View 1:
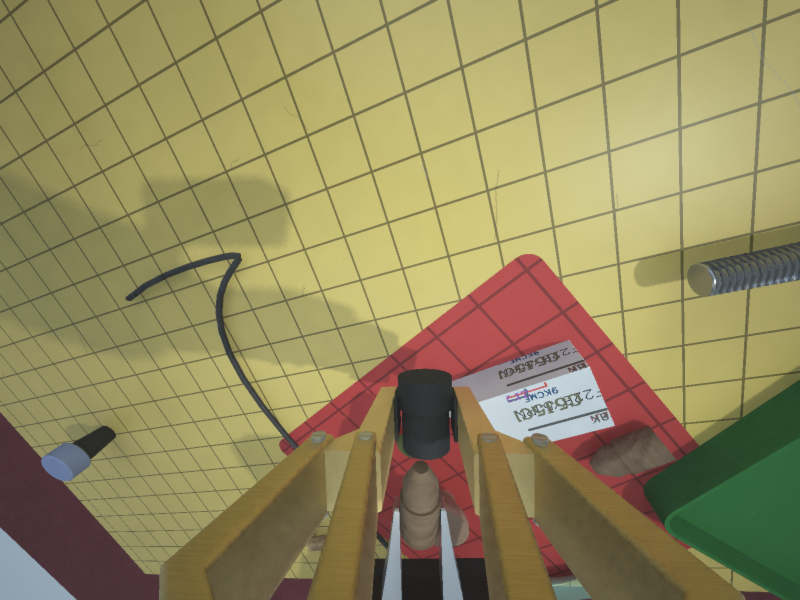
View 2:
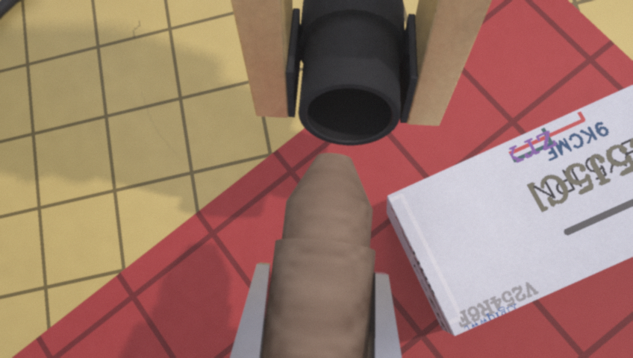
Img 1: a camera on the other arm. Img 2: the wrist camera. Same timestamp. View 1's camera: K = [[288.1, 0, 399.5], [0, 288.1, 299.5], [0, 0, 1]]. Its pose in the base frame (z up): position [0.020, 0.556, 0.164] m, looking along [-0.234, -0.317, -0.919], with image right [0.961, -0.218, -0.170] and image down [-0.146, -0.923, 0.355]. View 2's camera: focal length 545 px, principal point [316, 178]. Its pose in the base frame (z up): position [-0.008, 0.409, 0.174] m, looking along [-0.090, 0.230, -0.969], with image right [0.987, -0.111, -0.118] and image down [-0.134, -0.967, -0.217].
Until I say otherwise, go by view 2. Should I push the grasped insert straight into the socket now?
No. Tilt the grasped insert's back end 3° right and 18° to the near side, pivoting on its tip. Move the grasped insert 2.7 mm right and 1.0 mm to the near side. Then slide it straight in.
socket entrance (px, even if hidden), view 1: [426, 446]
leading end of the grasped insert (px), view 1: [420, 466]
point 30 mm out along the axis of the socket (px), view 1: [427, 510]
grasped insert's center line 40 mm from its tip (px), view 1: [419, 525]
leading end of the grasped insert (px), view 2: [334, 158]
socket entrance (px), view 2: [348, 117]
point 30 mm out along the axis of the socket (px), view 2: [344, 244]
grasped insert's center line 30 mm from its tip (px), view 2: [319, 306]
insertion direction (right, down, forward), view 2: [0.06, -0.85, 0.52]
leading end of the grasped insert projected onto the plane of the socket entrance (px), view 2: [336, 119]
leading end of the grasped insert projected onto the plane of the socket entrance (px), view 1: [420, 445]
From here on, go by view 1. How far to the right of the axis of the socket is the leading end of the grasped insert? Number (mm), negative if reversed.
-2.7
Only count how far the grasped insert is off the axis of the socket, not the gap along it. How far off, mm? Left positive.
2.7 mm
